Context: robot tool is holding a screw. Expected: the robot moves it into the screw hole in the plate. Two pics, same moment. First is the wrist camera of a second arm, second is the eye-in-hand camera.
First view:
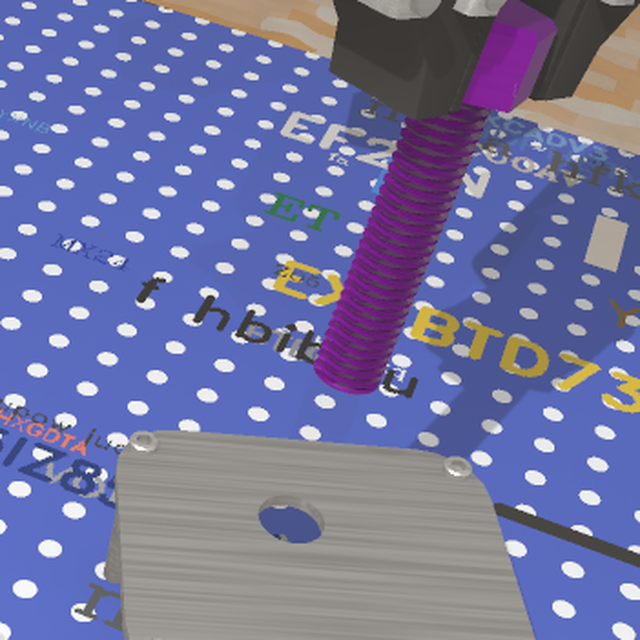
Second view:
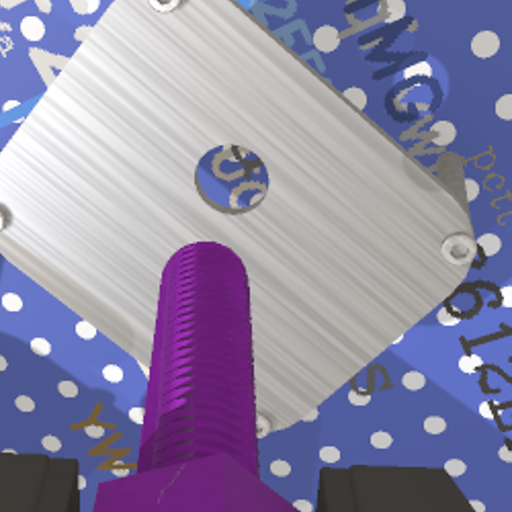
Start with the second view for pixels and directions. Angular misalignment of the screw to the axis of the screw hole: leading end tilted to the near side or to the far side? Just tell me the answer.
far side

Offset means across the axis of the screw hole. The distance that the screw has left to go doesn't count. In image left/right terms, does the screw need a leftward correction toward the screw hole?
Yes

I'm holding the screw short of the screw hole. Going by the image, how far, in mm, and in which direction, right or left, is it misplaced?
1.7 mm, right

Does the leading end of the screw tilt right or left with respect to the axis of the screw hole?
left
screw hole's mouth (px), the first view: (291, 519)
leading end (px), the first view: (345, 376)
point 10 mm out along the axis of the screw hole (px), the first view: (304, 480)
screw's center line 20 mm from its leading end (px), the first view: (385, 274)
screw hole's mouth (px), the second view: (231, 180)
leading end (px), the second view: (205, 279)
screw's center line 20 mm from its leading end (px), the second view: (202, 355)
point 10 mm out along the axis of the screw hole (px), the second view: (221, 204)
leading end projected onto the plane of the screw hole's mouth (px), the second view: (241, 181)
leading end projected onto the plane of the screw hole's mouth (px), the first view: (298, 516)

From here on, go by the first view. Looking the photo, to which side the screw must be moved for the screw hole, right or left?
Left
